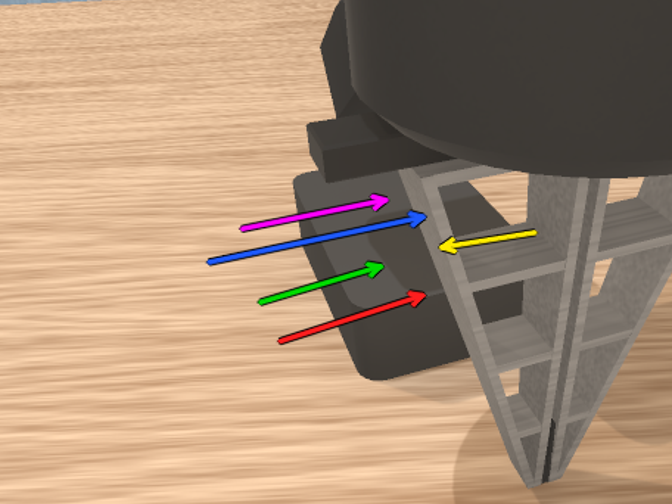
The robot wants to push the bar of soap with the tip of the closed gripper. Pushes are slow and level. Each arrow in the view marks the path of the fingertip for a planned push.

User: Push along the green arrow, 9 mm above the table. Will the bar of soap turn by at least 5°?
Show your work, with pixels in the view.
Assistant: The push goes from (260, 302) to (380, 266).
In the view, it goes mostly right.
The center of mass is at (405, 249). Projected to the push's height, it's at (405, 259).
The push's line passes through the center of mass.
Pushing right, through the center of mass, slides it with almost no turn.
Answer: No
